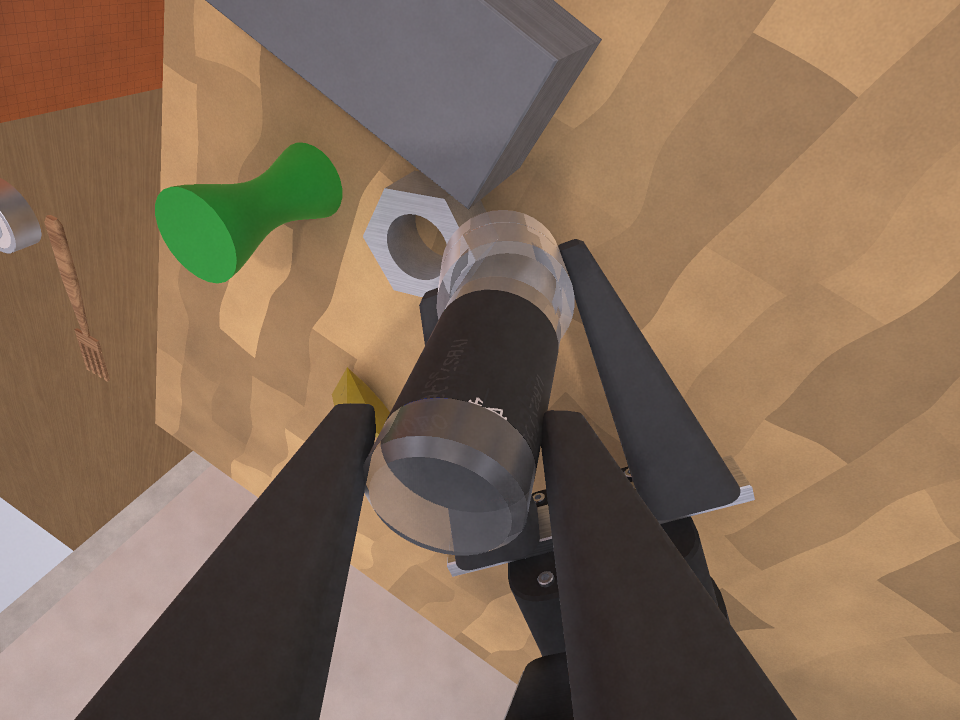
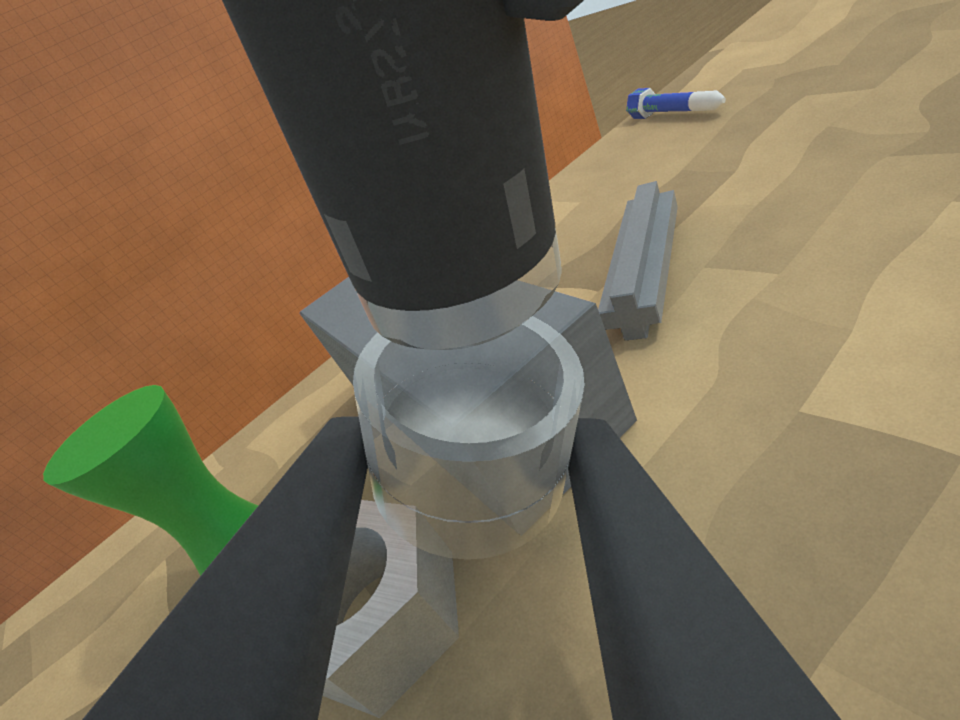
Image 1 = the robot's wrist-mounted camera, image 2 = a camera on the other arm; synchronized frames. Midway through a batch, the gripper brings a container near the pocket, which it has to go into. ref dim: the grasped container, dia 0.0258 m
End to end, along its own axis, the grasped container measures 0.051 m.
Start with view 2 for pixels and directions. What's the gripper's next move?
Tilt the container's back end 14 degrees right, pivoting on its leading end. Move the container 0.1 cm right and 0.2 cm to the near side. Then guide it straight in.
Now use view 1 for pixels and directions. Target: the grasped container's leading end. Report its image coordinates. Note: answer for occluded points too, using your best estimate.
[503, 324]
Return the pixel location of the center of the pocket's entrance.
[505, 307]
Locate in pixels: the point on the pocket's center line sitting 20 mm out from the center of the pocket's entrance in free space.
[510, 349]
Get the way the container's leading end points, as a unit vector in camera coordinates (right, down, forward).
[0.22, -0.58, 0.78]
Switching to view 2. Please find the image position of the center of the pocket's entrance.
[469, 369]
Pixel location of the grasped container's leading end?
[465, 294]
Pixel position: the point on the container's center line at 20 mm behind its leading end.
[421, 147]
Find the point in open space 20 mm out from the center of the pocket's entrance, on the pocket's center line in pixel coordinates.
[470, 247]
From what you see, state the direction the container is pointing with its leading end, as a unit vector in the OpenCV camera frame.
[0.22, 0.73, 0.65]
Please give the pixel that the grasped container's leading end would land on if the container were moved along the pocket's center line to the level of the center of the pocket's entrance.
[465, 361]
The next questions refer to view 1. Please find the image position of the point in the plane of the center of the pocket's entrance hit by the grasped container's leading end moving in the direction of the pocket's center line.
[500, 301]
